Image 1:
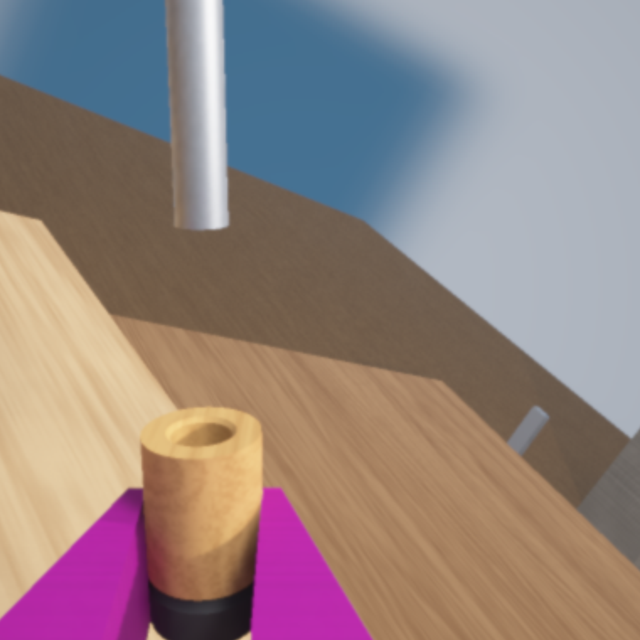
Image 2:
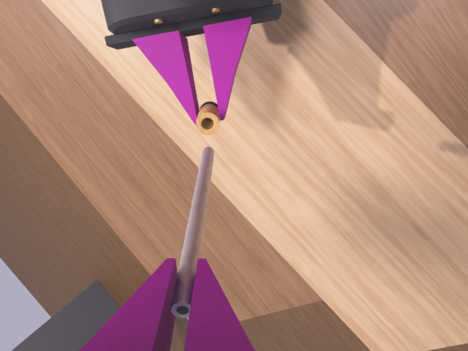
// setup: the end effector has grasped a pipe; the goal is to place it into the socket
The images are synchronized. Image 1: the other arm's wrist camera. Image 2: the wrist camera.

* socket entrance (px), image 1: (201, 430)
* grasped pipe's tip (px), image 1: (201, 225)
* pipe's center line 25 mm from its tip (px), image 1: (194, 22)
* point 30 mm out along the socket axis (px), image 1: (192, 194)
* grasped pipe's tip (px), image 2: (208, 152)
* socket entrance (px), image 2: (207, 124)
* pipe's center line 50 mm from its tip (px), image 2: (200, 198)
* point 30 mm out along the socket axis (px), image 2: (204, 141)
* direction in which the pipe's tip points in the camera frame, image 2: [0.00, -0.47, 0.88]
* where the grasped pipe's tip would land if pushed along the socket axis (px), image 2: (210, 136)
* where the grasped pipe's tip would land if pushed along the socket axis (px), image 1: (207, 404)
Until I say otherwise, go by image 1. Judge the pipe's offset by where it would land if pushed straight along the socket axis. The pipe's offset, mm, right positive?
0.9 mm
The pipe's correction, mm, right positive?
-0.9 mm
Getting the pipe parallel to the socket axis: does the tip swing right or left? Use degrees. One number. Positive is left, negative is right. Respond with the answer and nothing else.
0
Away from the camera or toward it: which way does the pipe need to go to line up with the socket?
toward
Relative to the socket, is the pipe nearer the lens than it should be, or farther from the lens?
Farther
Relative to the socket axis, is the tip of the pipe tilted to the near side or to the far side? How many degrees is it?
0°
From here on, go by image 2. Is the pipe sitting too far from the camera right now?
Yes
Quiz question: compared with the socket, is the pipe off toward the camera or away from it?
Away from it
